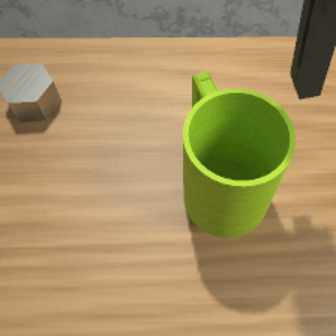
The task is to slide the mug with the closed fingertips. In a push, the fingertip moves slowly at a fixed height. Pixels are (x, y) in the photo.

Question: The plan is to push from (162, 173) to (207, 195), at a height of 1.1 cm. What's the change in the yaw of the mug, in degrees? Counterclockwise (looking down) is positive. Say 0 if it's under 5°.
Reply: 29
